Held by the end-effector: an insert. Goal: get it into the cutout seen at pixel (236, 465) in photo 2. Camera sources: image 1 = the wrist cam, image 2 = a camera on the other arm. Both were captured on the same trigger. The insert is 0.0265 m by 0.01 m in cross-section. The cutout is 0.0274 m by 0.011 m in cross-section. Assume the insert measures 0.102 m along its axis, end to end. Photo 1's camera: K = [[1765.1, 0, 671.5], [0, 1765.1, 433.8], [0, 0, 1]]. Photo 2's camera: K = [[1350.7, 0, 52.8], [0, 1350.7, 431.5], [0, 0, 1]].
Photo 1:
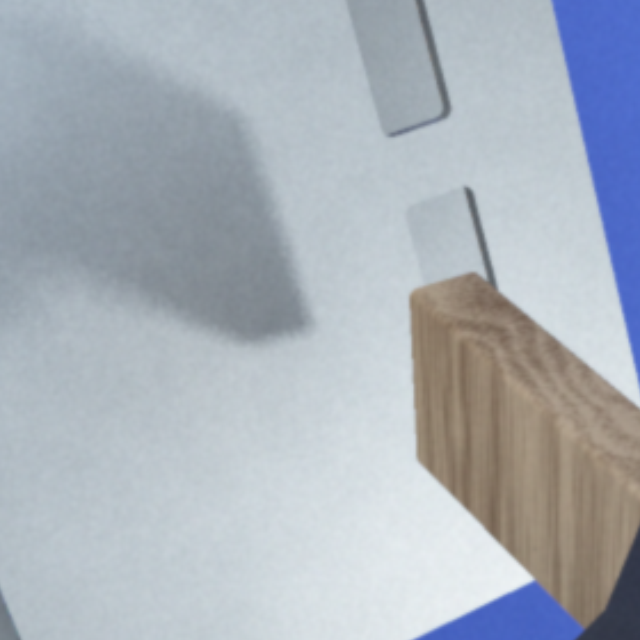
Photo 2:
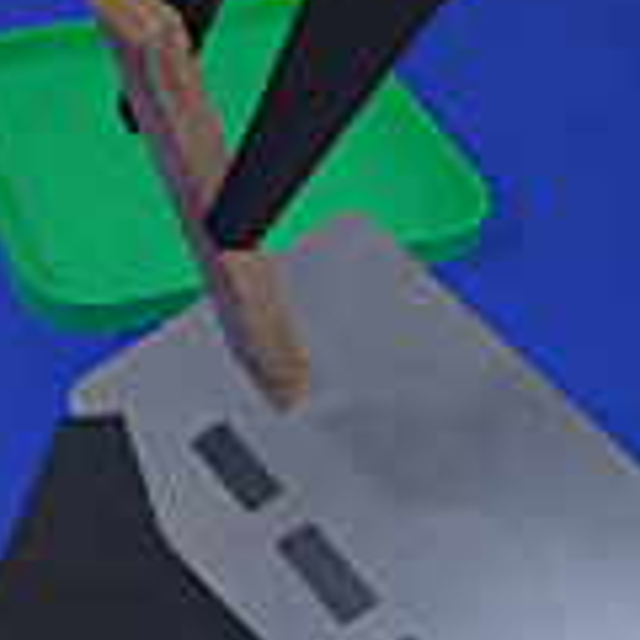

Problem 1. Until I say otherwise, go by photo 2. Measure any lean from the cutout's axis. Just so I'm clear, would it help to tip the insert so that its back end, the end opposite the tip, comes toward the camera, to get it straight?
Yes

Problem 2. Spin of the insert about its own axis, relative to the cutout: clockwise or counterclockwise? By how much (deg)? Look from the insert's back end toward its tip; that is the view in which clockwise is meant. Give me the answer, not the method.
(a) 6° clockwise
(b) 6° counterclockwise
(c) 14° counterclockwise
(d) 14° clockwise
a

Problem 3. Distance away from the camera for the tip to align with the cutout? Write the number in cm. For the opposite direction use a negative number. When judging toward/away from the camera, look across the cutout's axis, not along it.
-0.7

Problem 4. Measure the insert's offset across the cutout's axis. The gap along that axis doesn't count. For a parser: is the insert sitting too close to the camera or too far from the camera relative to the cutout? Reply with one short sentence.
It is too far from the camera.

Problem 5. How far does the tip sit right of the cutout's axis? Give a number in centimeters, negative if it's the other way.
+1.4

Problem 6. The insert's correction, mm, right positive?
-14 mm
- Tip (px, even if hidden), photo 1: (443, 366)
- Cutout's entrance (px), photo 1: (461, 285)
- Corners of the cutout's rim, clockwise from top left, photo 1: (403, 208), (471, 183), (516, 358), (451, 385)
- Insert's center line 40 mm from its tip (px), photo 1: (617, 526)
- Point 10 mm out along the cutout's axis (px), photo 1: (493, 298)
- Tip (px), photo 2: (274, 376)
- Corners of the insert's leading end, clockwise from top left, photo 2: (237, 358), (266, 342), (313, 395), (282, 413)
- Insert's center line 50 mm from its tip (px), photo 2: (211, 213)
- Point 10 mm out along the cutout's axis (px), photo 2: (230, 445)
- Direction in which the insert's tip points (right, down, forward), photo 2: [0.38, 0.67, 0.64]
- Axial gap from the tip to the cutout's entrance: 2.5 cm
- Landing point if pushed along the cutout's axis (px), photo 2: (285, 430)
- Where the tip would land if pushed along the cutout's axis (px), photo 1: (365, 327)

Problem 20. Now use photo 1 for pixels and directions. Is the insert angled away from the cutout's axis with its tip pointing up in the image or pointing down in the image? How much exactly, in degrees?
Up, 11°
